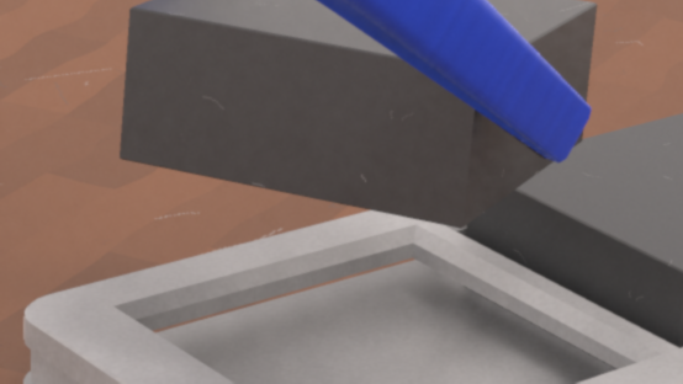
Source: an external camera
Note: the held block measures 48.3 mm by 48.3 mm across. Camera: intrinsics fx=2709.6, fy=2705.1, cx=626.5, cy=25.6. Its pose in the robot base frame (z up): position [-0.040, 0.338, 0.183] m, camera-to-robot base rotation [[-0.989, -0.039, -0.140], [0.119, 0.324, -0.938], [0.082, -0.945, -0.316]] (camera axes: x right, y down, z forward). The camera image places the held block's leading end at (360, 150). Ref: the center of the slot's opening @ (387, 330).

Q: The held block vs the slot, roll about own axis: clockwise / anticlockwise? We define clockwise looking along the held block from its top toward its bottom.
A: Anticlockwise
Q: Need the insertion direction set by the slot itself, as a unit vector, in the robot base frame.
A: [0.00, 0.00, -1.00]
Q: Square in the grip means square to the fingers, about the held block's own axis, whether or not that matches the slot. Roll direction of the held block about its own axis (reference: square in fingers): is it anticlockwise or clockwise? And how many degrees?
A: 29.0° anticlockwise
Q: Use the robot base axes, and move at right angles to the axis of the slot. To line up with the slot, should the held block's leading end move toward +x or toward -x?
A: -x
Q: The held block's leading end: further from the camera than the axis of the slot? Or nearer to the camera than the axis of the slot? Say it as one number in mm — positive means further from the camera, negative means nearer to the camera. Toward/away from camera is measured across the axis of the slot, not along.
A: -7.6
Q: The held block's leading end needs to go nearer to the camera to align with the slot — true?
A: No
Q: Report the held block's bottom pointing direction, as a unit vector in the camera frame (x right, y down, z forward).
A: [-0.11, 0.97, 0.23]
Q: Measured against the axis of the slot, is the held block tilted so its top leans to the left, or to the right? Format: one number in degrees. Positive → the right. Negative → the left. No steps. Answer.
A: 1.9
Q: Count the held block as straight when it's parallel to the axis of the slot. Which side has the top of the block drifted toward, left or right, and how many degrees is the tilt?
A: Right, 1.9°
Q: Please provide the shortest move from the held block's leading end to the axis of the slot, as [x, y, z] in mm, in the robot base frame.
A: [-5.6, -7.3, 0.0]
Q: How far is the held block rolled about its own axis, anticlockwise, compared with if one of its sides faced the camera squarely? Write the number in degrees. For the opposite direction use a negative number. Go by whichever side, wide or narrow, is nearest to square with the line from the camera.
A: -21.4
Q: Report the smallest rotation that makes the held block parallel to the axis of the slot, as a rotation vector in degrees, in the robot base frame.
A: [-5, 2, 0]
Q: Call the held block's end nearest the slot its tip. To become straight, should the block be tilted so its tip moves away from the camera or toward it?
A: It should be tilted so its tip moves away from the camera.
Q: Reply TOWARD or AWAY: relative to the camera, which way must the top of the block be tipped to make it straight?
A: TOWARD
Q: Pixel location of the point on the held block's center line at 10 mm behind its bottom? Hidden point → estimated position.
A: (367, 80)
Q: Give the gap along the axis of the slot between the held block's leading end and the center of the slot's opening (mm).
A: 30.4
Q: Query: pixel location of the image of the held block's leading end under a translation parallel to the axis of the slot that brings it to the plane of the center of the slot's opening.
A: (349, 351)
